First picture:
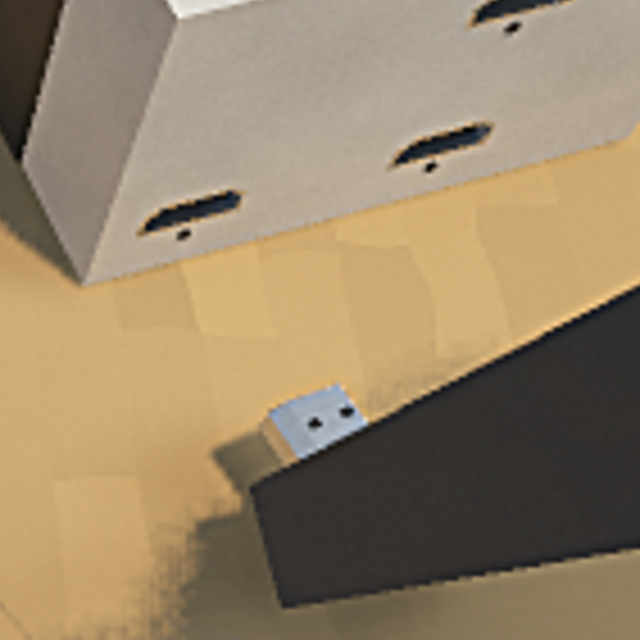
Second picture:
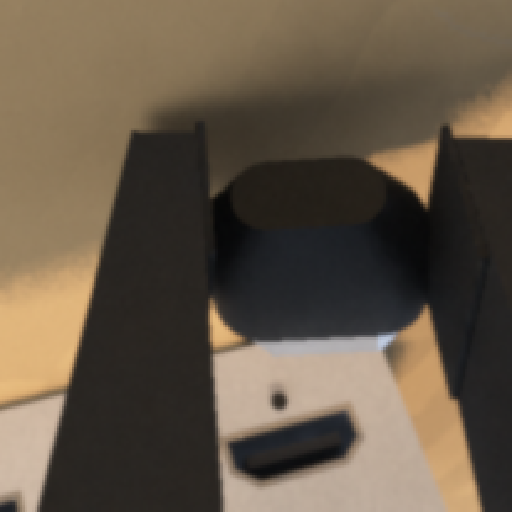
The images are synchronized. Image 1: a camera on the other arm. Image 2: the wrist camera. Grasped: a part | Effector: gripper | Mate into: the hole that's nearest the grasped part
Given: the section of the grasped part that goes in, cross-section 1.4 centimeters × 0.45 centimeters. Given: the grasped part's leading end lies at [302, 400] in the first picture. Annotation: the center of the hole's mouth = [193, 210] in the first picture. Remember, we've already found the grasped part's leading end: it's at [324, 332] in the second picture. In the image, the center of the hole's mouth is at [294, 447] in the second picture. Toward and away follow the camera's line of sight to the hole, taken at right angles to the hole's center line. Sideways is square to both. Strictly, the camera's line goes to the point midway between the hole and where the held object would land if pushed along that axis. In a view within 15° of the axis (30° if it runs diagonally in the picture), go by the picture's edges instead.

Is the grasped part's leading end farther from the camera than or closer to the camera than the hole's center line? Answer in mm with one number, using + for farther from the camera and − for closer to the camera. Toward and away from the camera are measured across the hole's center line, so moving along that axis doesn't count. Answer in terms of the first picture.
0.7

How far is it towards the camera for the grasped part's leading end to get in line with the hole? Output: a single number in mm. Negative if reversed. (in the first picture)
0.7

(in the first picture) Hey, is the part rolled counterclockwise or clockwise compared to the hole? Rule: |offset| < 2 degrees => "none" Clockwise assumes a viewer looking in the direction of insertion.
Clockwise

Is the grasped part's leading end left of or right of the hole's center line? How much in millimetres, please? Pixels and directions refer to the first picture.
Right, 0.5 mm

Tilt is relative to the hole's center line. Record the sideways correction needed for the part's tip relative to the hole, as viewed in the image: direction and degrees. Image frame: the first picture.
Right, 6°

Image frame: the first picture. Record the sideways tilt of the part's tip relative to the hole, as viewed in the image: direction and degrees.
Left, 6°
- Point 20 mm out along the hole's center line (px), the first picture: [256, 325]
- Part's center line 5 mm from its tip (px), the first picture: [324, 431]
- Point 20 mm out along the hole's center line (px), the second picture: [316, 382]
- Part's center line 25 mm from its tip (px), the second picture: [309, 204]
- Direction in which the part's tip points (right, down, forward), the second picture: [0.17, 0.64, 0.75]
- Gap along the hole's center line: 32.5 mm
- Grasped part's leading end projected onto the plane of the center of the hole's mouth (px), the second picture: [287, 446]
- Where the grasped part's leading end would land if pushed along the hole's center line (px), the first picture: [197, 211]
